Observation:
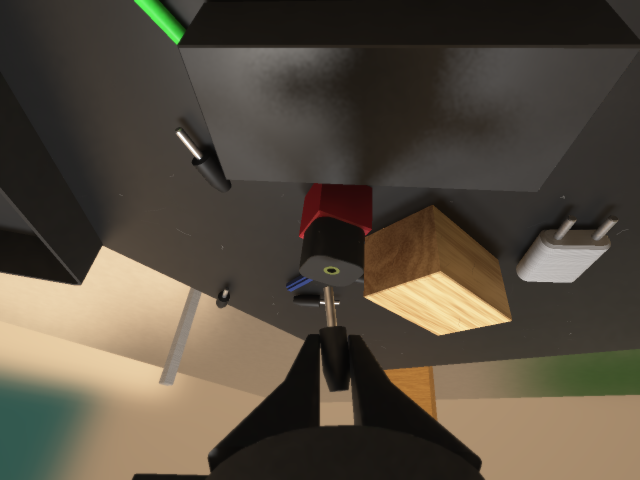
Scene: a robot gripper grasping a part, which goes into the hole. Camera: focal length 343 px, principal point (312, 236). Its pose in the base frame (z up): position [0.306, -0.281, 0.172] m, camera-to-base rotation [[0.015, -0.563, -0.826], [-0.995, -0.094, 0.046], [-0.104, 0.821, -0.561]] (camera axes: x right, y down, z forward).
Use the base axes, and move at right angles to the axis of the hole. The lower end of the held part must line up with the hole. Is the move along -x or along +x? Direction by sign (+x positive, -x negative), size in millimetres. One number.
-7
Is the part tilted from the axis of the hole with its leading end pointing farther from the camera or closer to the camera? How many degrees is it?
Closer, 7 degrees
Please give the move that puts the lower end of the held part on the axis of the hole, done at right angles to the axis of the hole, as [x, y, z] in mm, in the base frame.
[-7.3, -1.2, 0.0]
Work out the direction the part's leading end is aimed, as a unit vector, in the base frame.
[0.12, 0.19, -0.97]
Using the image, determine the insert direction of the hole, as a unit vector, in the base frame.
[0.00, 0.00, -1.00]
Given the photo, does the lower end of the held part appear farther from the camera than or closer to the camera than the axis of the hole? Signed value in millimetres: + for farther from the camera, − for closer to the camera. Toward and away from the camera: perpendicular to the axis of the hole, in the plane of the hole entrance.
-7
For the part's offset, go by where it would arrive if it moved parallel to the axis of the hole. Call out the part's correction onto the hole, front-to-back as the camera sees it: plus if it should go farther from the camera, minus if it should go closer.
+7 mm
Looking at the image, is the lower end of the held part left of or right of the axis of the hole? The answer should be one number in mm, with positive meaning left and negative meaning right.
1
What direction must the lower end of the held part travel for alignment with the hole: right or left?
Right
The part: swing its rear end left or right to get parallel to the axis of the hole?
Left
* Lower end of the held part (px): (327, 286)
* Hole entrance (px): (331, 270)
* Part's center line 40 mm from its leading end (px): (338, 388)
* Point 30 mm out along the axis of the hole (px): (326, 333)
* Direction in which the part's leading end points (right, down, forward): [-0.08, -0.89, 0.45]
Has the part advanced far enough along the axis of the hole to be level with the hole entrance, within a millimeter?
No
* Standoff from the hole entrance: 12 mm
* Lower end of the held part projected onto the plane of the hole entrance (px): (330, 262)
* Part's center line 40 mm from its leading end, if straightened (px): (319, 386)
